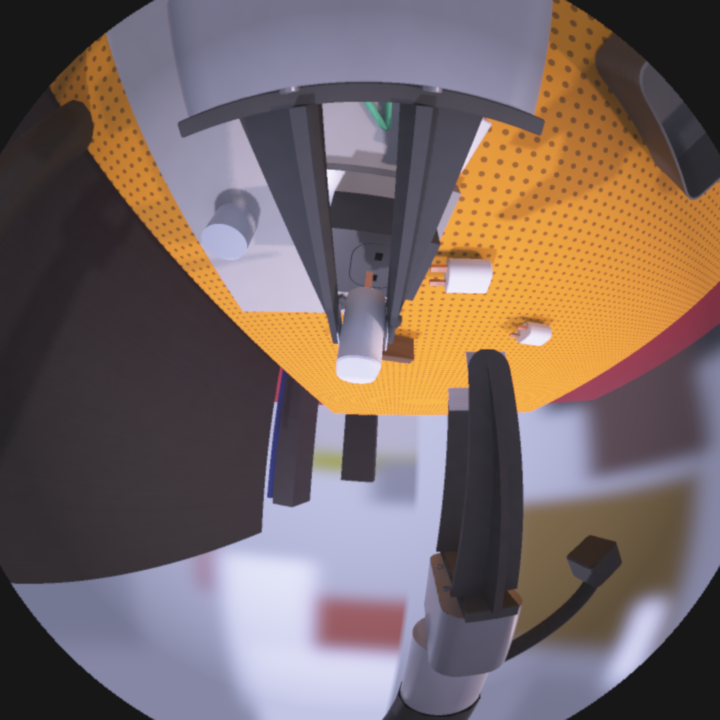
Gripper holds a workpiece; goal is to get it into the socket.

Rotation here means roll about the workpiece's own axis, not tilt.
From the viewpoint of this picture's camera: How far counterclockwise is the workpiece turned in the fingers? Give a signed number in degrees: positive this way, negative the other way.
-6

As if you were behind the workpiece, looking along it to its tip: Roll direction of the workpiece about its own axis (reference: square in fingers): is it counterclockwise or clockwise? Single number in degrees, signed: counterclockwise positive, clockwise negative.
-6

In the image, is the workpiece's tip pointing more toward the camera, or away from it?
away
